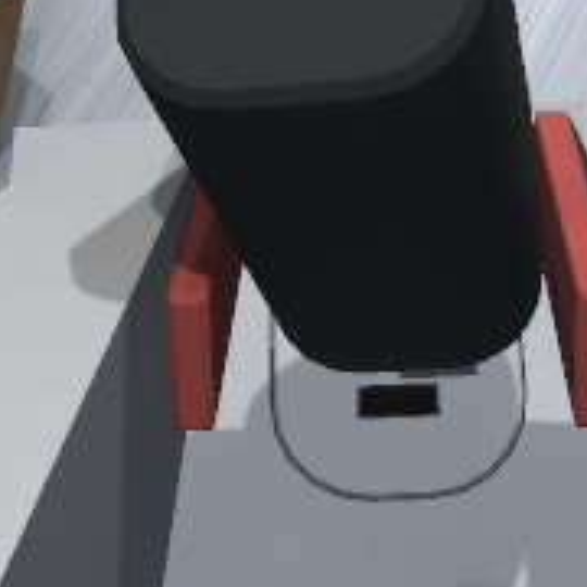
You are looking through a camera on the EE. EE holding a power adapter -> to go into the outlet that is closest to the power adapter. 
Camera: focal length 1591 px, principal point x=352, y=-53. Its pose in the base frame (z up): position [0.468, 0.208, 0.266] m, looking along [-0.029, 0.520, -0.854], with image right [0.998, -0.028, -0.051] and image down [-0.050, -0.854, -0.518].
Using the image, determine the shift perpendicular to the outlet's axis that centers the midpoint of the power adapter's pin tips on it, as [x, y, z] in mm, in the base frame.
[-4.1, 5.6, 0.0]
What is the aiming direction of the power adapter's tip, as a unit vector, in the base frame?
[0.12, -0.05, -0.99]
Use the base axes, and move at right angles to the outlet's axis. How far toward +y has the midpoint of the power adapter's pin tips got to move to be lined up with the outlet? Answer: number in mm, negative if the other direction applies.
5.6
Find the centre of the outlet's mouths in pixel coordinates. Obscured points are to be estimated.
x=395, y=338
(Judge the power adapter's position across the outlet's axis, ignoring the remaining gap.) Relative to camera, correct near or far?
Far
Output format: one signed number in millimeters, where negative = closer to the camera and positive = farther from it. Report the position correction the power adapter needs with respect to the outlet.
5.6
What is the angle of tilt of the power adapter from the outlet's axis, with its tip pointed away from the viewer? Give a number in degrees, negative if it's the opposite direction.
-3
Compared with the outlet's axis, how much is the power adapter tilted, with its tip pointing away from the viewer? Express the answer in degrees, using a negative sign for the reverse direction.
-3
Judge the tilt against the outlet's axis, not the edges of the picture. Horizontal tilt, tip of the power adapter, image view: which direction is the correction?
Left
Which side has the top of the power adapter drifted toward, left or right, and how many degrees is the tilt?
Left, 7°
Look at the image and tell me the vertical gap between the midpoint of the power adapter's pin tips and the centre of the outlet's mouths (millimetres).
28.7 mm
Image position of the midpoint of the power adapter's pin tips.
x=437, y=295
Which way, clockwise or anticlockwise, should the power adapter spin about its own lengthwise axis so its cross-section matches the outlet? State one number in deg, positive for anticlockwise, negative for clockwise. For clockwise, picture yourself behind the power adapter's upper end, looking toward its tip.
1
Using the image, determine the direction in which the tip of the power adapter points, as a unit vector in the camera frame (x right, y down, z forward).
[0.17, 0.55, 0.82]
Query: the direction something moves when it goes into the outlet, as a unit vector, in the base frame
[0.00, 0.00, -1.00]
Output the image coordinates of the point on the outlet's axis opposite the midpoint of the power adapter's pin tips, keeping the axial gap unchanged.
x=386, y=234
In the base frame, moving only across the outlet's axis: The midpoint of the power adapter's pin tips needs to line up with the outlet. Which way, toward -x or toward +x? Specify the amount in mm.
-x, 4.1 mm
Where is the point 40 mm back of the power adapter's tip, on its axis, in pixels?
x=358, y=60
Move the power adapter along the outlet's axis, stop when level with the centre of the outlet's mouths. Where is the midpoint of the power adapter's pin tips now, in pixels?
x=438, y=391
